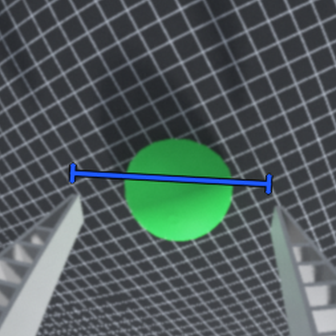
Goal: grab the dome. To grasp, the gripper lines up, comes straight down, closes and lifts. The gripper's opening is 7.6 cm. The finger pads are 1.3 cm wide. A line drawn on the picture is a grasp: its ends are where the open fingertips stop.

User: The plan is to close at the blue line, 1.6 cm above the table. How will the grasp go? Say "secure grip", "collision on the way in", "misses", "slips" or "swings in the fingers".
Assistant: slips
